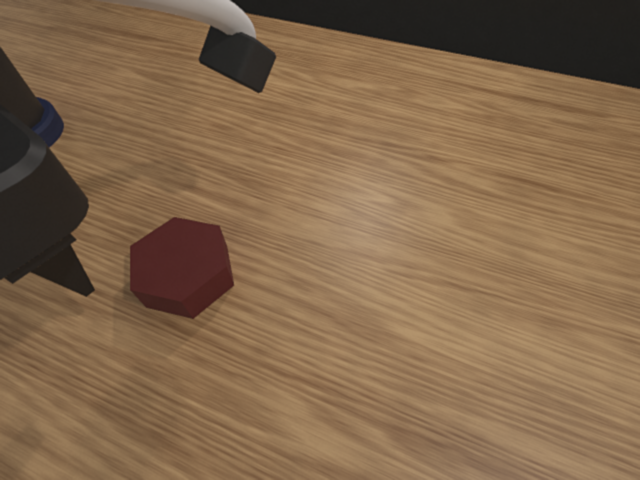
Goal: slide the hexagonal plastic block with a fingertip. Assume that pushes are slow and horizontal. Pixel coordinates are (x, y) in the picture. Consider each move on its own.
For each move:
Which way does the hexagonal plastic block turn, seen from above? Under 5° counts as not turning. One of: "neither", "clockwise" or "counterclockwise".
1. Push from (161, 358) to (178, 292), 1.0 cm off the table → neither
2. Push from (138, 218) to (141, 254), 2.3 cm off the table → counterclockwise
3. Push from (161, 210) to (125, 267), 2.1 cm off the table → counterclockwise
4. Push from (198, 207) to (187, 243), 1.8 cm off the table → neither
